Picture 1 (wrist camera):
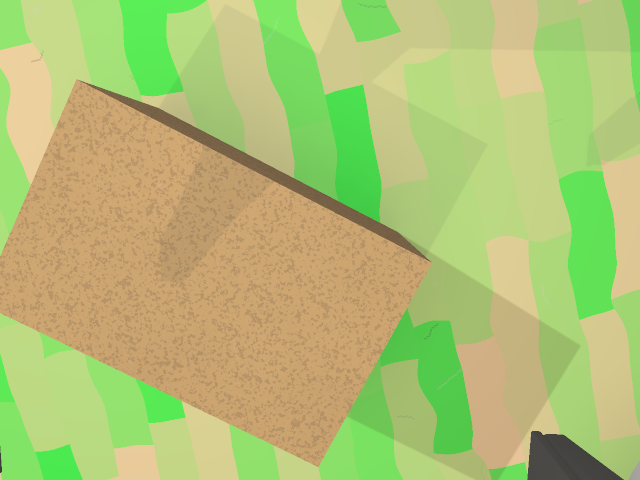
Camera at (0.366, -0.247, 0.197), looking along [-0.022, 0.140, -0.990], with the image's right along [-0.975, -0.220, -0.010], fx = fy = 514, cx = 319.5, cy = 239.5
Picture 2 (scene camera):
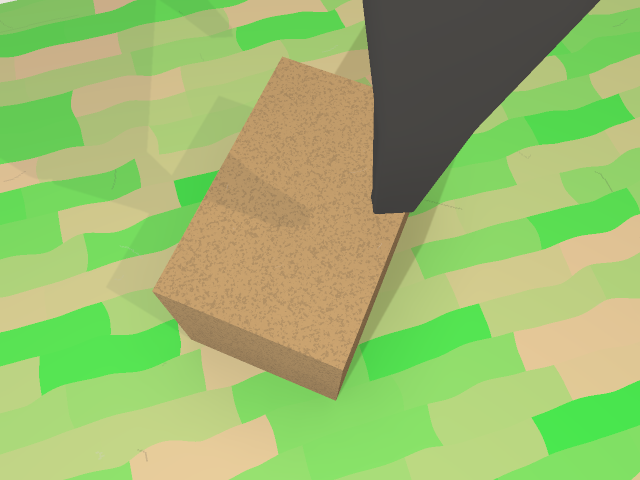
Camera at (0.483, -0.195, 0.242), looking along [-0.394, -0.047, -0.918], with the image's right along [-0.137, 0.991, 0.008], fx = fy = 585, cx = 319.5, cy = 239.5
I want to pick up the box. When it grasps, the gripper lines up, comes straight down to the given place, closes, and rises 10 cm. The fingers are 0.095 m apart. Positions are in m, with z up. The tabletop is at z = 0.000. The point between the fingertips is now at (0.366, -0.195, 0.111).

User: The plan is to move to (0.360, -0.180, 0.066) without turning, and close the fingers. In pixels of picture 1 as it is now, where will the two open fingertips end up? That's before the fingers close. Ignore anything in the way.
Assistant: (116, 411) and (467, 419)

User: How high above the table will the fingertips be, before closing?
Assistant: 0.066 m

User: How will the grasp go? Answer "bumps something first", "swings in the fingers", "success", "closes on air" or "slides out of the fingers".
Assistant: closes on air

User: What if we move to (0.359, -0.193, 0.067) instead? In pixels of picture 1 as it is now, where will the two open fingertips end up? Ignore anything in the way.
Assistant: (128, 368) and (486, 376)

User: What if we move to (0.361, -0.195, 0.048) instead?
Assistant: (146, 336) and (461, 343)
